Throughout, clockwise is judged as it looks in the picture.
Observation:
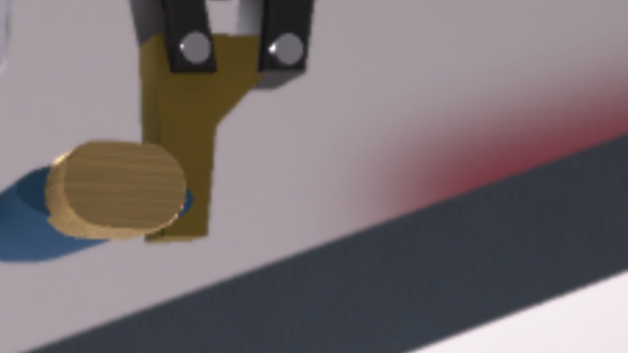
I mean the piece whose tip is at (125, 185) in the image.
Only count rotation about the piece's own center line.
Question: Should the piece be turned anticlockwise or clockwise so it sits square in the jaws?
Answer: Anticlockwise

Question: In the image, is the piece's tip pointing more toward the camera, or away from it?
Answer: Toward

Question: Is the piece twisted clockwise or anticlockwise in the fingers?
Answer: Clockwise
